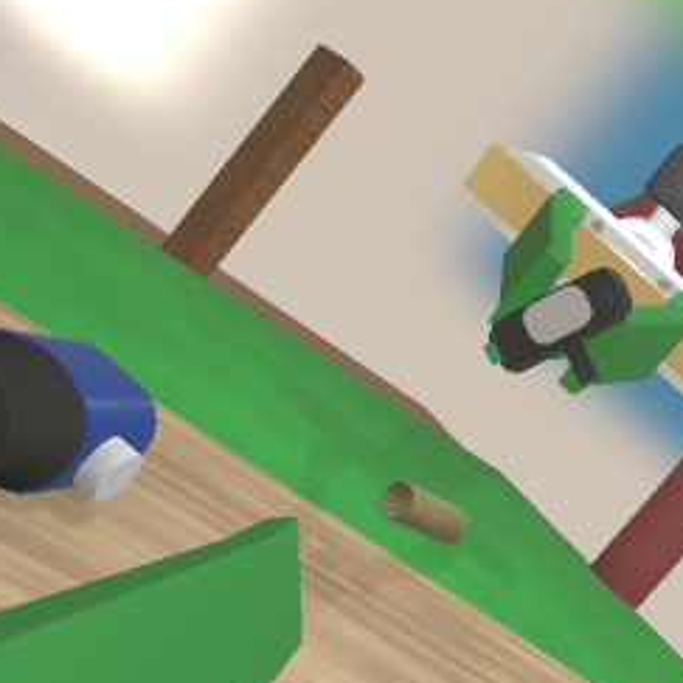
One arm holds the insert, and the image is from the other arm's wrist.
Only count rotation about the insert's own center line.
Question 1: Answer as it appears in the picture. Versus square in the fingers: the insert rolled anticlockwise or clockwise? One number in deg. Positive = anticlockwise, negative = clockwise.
-22
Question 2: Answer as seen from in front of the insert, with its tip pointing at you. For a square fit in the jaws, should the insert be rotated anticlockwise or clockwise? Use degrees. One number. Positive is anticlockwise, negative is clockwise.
+22
